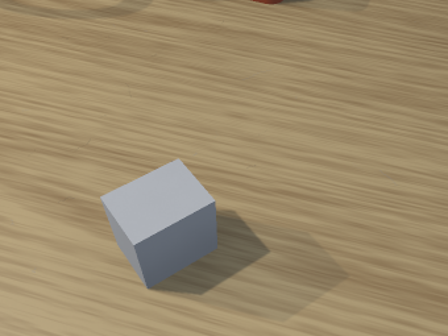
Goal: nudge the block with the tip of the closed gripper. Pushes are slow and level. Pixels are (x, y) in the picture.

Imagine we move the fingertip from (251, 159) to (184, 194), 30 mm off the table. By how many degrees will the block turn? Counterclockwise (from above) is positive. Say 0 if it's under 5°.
0
